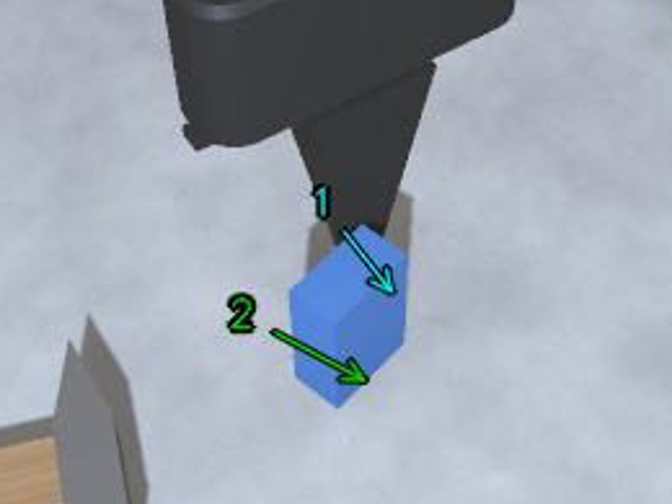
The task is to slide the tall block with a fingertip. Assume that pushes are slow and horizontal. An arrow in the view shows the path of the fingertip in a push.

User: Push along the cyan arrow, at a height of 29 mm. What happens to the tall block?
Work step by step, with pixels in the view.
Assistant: The push goes from (343, 231) to (391, 291).
In the view, it goes mostly down.
The center of mass is at (349, 318).
The push's line passes right of the center of mass.
Pushing down, right of the center of mass, turns it clockwise.
Answer: It slides, and turns clockwise by about 45° (seen from above).
